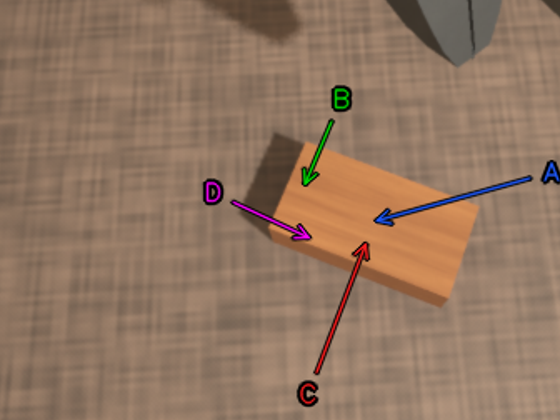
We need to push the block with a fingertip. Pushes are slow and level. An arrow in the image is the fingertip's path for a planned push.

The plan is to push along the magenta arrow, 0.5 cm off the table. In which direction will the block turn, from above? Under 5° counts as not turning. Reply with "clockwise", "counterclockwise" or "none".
counterclockwise
